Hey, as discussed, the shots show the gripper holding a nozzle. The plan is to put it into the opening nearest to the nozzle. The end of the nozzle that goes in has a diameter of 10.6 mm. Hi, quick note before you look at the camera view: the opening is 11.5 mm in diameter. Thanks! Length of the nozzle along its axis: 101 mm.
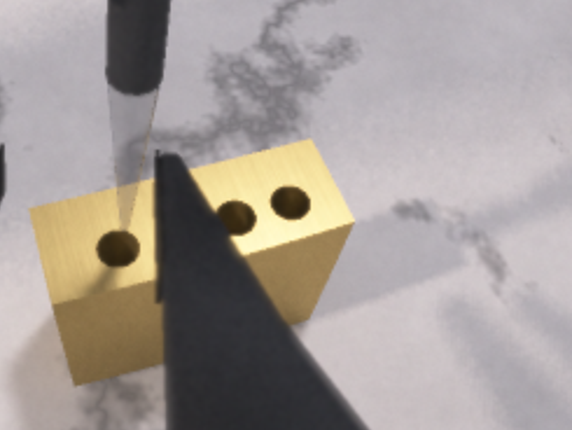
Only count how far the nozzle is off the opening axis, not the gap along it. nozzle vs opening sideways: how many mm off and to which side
1.9 mm, right
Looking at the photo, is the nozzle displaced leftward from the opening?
No
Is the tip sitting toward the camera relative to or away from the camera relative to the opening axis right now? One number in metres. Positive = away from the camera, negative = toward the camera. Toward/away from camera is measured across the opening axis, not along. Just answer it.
0.0009
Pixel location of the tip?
[124, 227]
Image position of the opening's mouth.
[118, 248]
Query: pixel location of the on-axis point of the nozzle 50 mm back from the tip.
[133, 90]
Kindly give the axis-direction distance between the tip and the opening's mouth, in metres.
0.0089 m
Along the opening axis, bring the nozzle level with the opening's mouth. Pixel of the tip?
[125, 245]
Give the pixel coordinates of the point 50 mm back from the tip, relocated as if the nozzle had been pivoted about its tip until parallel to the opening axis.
[117, 95]
